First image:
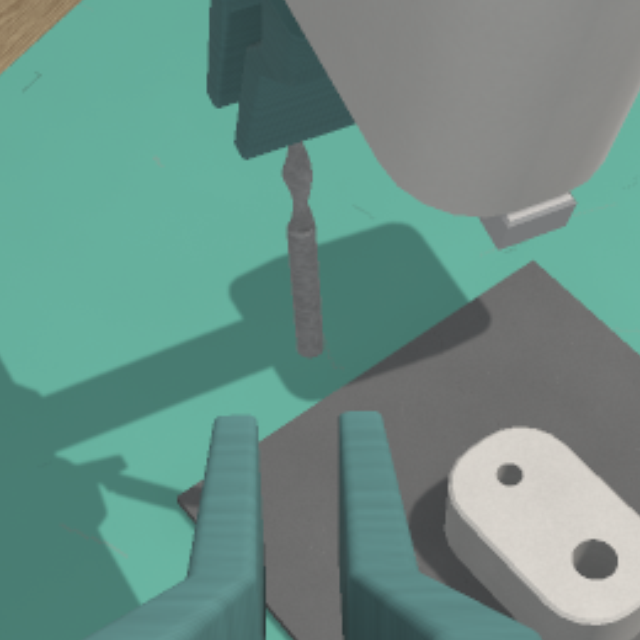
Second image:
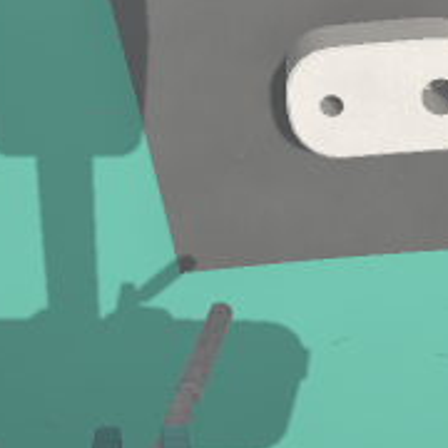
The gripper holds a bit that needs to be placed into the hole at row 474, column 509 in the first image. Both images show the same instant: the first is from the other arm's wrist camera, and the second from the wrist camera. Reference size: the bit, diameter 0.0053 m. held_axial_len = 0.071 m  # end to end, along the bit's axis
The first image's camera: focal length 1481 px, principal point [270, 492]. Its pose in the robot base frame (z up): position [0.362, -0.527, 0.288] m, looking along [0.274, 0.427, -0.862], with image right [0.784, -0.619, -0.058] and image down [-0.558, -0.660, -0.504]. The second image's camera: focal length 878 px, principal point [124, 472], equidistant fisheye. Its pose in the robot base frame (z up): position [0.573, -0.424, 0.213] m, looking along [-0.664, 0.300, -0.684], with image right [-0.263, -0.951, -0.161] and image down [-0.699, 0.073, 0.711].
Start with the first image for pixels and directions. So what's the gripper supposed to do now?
Swing the bit's back end 8° to the near side, pivoting on its leading end. Shift the bit 42 mm right and 2 mm to the near side. Then push it straight in.
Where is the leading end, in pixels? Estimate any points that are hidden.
[310, 349]
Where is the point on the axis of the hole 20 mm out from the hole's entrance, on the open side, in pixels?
[517, 424]
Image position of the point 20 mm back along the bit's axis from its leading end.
[304, 275]
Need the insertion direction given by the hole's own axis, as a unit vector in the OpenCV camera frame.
[0.06, 0.50, 0.86]
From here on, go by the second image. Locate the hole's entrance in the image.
[331, 106]
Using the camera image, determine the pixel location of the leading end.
[221, 310]
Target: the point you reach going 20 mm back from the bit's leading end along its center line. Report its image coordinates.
[201, 360]
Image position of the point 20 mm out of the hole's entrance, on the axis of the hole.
[335, 139]
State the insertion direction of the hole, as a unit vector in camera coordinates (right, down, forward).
[0.16, -0.71, 0.68]
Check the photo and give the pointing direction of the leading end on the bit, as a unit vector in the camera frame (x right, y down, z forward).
[0.29, -0.66, 0.69]
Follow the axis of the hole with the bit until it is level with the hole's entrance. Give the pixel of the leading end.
[233, 223]
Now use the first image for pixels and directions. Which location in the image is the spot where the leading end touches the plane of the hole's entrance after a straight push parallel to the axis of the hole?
[316, 457]
